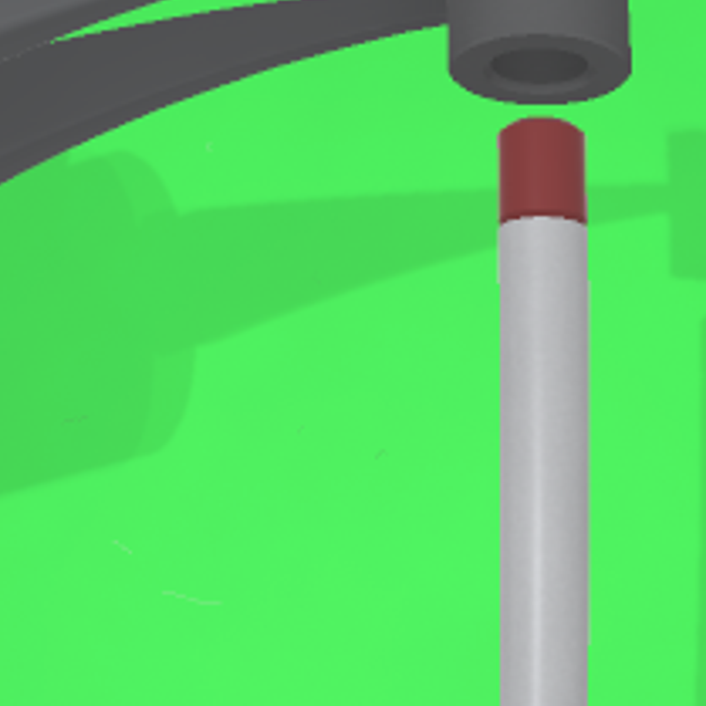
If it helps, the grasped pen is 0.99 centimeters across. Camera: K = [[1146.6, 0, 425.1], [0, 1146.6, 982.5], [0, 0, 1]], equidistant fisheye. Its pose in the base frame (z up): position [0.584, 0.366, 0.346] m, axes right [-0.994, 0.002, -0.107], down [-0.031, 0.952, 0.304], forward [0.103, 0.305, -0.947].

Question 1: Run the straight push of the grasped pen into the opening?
Yes. It's lined up and straight, so guide it straight in.

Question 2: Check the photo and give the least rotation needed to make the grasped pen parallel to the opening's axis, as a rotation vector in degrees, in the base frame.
[0, 0, 0]

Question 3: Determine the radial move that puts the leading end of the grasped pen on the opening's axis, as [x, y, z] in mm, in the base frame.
[0.0, 0.0, 0.0]
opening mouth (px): [539, 72]
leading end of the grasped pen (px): [541, 129]
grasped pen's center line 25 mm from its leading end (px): [544, 327]
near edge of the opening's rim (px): [539, 52]
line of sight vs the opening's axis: 64°
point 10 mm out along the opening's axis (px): [541, 145]
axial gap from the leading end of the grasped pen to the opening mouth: 7.9 mm
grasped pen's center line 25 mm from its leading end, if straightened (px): [544, 327]
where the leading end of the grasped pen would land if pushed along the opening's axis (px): [539, 72]
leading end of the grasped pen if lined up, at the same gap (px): [541, 129]
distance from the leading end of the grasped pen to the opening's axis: 0.0 mm
